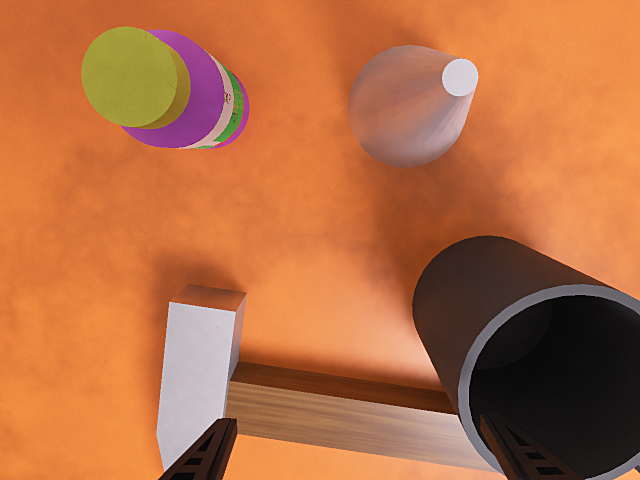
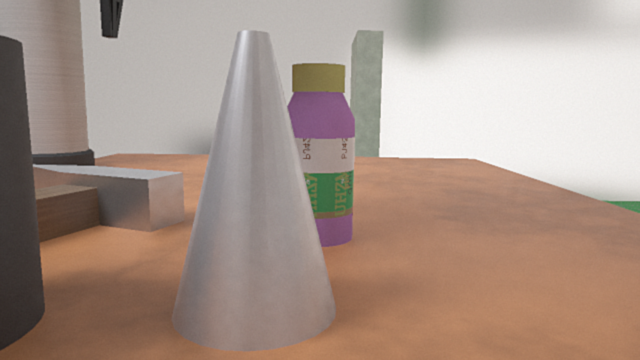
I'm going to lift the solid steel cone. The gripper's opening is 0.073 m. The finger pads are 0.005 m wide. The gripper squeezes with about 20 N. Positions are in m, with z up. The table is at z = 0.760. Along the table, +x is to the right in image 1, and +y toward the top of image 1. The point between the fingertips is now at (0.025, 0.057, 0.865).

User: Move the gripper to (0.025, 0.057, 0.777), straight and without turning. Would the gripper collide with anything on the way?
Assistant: Yes.
